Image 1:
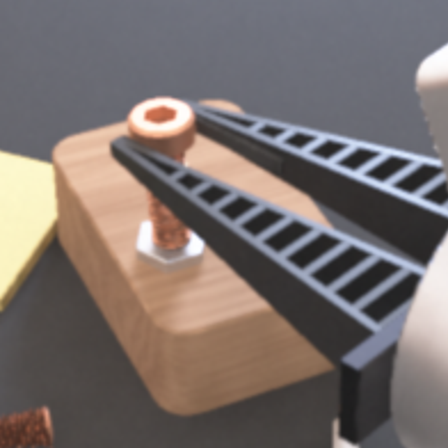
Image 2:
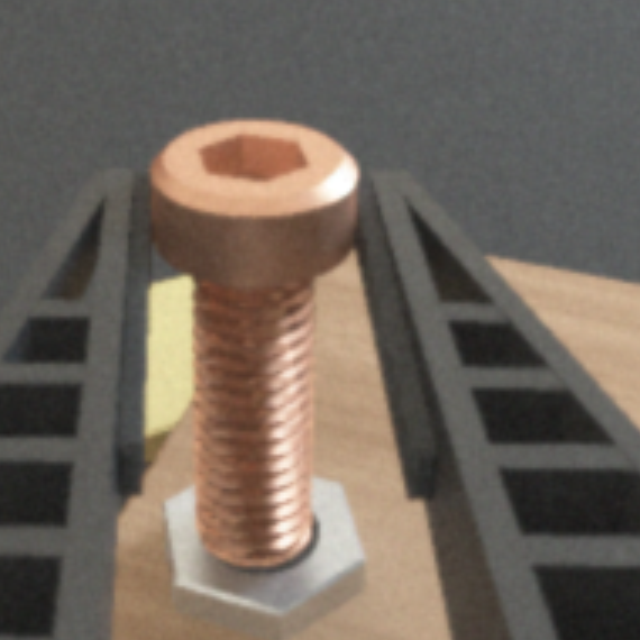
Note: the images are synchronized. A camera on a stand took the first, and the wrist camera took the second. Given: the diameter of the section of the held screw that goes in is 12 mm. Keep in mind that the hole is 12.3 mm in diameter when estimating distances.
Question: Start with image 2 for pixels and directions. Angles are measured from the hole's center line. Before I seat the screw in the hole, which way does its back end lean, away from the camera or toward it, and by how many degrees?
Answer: Away from the camera, by 6 degrees.
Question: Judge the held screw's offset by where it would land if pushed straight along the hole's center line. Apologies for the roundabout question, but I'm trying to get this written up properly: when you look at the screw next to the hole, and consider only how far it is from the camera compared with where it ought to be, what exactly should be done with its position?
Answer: Move it farther from the camera
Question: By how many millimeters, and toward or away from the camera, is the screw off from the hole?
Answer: 0.8 mm toward the camera.
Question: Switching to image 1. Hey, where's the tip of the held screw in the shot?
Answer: (171, 238)
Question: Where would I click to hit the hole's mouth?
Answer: (171, 237)
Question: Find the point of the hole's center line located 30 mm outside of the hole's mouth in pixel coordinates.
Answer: (169, 156)
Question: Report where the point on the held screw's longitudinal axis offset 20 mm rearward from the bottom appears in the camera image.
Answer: (166, 181)
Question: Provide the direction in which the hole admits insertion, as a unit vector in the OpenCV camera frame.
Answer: [-0.01, 0.72, 0.70]
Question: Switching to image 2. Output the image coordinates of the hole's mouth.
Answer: (260, 529)
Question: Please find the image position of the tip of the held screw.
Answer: (252, 530)
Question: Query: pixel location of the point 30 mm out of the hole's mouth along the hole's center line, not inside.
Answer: (255, 293)
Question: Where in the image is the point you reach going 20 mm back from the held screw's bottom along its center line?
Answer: (252, 365)
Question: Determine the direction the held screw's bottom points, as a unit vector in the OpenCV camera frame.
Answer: [0.04, 0.91, 0.41]
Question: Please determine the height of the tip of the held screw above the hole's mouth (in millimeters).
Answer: 0.7
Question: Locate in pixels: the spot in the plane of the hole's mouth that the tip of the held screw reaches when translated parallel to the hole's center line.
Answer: (253, 535)
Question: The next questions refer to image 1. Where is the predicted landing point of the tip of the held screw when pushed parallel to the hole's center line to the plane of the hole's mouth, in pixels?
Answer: (171, 239)
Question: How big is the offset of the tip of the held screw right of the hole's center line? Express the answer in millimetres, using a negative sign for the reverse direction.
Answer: 0.0
